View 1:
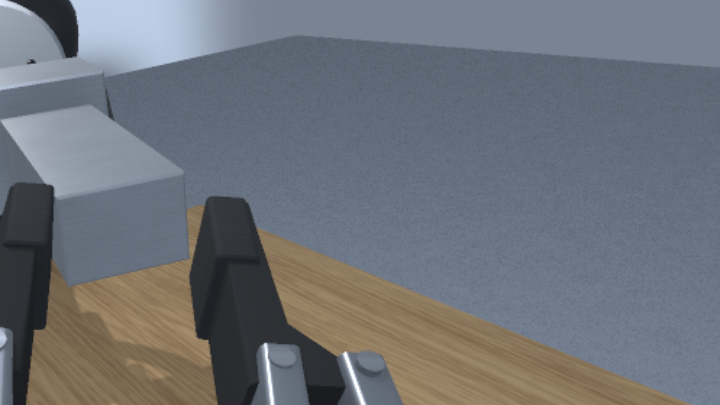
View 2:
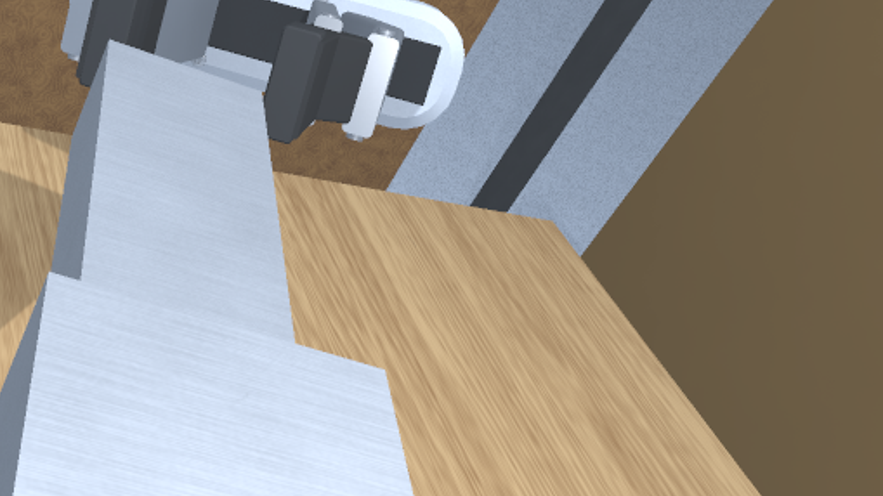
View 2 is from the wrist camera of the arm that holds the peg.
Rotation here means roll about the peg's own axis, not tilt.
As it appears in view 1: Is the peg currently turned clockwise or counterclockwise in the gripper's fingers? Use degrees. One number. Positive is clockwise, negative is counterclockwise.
-20

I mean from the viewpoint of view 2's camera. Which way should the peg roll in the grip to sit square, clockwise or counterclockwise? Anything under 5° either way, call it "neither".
counterclockwise

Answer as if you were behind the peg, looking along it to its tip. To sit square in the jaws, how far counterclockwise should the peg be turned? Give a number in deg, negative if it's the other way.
20

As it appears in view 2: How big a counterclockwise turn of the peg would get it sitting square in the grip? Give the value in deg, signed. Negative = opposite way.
20
